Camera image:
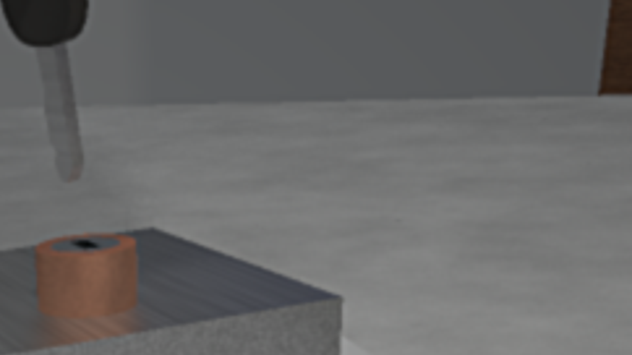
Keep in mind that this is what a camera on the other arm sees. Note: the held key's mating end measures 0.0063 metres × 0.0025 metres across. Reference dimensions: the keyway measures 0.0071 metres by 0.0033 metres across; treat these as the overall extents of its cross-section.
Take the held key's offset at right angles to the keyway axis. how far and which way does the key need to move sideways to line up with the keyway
2 mm right

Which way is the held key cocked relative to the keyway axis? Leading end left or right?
right

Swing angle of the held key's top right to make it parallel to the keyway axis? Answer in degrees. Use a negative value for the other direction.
+6

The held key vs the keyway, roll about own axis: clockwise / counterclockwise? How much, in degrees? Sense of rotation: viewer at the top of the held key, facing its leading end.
Hard to tell from this view: somewhere between 18° clockwise and 16° counterclockwise. I'd look again from closer, or from another side.

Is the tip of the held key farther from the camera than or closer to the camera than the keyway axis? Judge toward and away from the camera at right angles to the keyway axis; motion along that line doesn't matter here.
farther
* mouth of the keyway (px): (85, 244)
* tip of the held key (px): (71, 180)
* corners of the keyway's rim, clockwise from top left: (69, 242), (86, 239), (101, 246), (84, 249)
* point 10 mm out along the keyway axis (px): (83, 187)

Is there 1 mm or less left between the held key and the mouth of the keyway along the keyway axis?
no
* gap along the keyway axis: 1.1 cm
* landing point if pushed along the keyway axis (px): (73, 241)
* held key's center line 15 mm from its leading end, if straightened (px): (67, 91)
